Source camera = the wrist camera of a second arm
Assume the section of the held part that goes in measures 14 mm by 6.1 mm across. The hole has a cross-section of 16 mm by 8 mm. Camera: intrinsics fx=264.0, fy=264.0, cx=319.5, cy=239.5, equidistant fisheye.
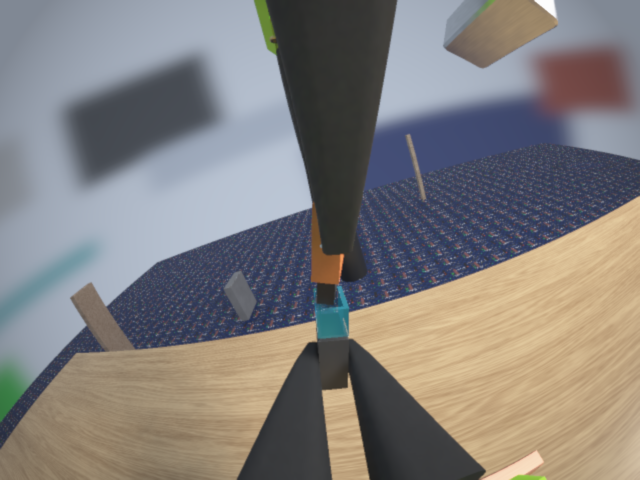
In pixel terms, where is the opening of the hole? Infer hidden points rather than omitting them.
(329, 297)
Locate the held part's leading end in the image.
(327, 293)
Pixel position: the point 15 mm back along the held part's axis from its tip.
(329, 257)
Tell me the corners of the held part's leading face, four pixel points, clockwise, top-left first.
(322, 283), (337, 284), (333, 305), (317, 303)
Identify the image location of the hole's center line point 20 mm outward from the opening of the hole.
(328, 247)
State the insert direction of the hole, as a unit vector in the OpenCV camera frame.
[0.04, 0.97, 0.25]
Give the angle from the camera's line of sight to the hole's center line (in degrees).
63°
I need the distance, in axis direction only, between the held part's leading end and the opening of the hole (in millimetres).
3.0 mm
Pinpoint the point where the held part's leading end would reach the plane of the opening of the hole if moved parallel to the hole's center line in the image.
(327, 301)
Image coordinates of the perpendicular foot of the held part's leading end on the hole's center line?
(329, 290)
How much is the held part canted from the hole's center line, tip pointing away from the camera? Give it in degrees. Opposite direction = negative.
9
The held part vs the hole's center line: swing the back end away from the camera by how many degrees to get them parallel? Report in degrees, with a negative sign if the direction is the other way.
9
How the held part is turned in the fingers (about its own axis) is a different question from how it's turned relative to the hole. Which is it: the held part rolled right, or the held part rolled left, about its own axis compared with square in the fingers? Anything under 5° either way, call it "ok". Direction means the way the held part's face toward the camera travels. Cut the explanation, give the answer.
left
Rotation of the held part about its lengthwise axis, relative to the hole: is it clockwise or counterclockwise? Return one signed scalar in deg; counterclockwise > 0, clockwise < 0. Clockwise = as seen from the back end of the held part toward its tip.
-13
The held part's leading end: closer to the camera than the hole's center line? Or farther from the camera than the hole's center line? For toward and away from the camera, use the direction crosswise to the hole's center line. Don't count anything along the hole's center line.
closer
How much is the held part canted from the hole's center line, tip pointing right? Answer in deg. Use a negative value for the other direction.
-4
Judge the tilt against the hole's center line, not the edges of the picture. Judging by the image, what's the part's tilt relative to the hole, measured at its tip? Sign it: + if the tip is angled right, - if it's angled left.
-4°
